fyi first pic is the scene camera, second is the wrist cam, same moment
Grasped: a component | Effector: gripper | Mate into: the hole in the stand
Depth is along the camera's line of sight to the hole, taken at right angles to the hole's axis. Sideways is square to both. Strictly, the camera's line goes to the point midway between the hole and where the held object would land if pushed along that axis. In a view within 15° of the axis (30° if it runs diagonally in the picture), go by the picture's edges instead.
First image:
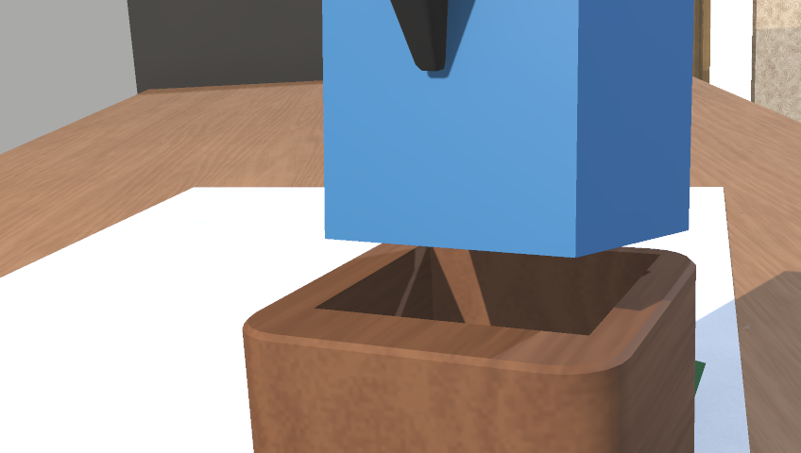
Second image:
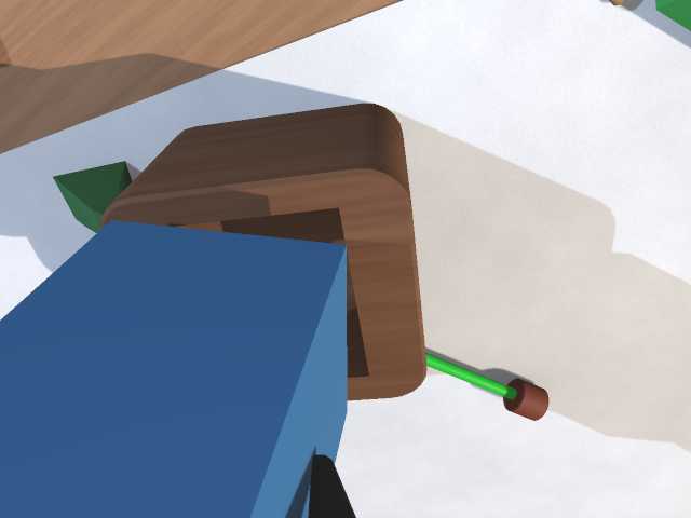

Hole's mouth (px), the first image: (496, 279)
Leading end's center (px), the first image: (512, 234)
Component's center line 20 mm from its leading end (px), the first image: (513, 128)
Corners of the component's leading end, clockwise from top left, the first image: (324, 238), (467, 217), (688, 230), (575, 257)
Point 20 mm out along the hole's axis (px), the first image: (493, 177)
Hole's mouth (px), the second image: (254, 310)
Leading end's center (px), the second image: (239, 324)
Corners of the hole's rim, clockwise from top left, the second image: (118, 233), (338, 207), (369, 376), (189, 388)
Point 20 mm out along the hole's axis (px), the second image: (235, 368)
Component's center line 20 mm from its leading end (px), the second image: (203, 391)
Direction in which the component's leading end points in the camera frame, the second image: [0.19, -0.57, 0.80]
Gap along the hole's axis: 9 mm
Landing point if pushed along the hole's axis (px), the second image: (248, 300)
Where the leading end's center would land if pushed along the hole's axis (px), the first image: (513, 280)

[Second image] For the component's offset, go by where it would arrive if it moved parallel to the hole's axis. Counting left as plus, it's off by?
2 mm

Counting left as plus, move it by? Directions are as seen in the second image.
-2 mm

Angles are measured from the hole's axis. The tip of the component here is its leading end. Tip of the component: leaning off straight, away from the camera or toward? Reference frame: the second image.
Toward

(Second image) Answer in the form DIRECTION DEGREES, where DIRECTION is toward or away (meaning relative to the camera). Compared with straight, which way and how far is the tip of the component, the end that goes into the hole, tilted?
toward 5

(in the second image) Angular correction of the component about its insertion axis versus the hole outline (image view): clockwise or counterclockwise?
counterclockwise

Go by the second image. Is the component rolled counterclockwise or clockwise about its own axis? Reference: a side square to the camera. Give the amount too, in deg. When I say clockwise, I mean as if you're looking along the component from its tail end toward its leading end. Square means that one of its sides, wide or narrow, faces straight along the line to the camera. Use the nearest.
27° counterclockwise

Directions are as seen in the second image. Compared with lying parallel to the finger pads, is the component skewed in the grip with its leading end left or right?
Right

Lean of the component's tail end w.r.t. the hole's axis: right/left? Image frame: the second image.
Left

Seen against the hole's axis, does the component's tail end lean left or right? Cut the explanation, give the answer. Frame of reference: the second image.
Left

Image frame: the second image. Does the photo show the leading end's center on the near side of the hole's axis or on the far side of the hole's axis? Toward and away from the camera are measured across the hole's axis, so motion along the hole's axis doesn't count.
Near side

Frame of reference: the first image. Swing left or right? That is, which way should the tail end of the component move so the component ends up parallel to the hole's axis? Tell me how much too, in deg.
2° left
